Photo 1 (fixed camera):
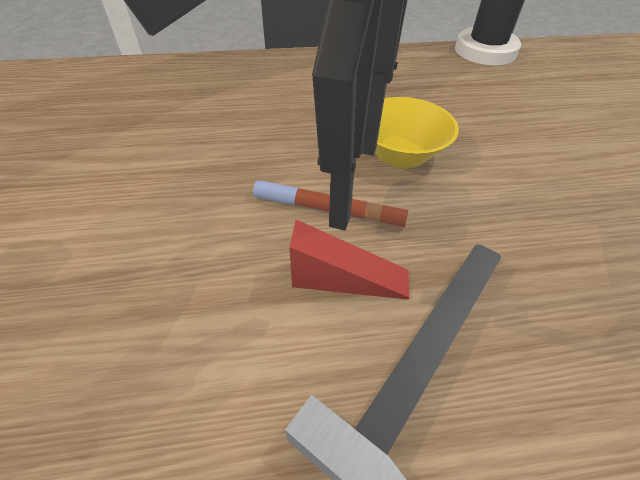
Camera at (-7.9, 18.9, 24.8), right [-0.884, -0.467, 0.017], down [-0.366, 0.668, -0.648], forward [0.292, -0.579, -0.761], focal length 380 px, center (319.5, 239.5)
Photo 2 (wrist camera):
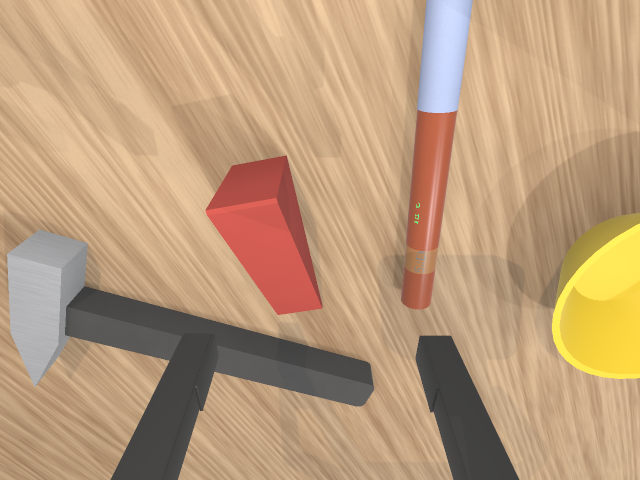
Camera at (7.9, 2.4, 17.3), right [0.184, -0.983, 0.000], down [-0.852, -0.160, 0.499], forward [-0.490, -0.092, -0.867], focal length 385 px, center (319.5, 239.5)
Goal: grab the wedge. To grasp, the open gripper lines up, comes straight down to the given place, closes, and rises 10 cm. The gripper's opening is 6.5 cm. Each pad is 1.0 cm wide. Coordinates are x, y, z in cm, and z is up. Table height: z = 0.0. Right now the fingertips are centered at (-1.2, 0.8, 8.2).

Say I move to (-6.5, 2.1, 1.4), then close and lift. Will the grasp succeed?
No.

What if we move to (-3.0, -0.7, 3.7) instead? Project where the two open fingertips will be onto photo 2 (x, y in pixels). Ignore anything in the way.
(270, 304) and (414, 305)

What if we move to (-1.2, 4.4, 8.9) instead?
(86, 348) and (304, 350)

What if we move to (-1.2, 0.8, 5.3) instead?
(233, 291) and (401, 293)
